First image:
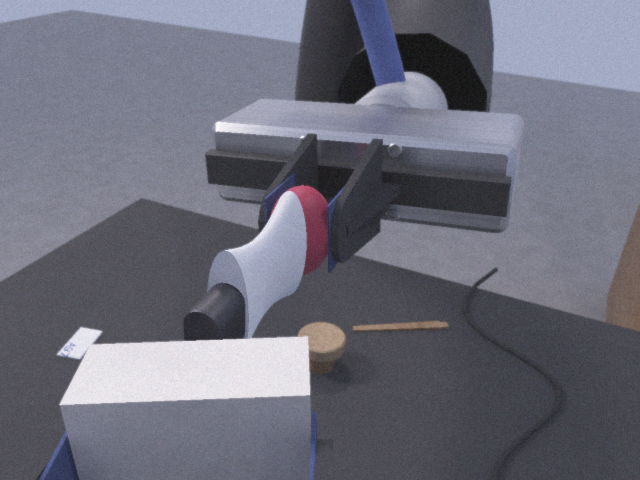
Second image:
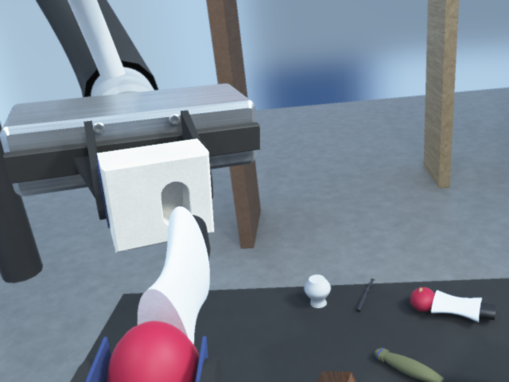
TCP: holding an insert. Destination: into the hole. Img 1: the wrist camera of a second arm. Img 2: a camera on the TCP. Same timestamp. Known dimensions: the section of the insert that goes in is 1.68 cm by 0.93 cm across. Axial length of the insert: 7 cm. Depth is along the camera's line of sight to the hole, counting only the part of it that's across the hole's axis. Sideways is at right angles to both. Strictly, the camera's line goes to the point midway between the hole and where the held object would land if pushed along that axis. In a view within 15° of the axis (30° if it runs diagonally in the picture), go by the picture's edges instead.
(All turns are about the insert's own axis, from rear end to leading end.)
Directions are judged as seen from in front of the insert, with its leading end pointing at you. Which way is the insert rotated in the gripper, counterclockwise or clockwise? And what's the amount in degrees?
5° clockwise

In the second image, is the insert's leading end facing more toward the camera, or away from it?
Away
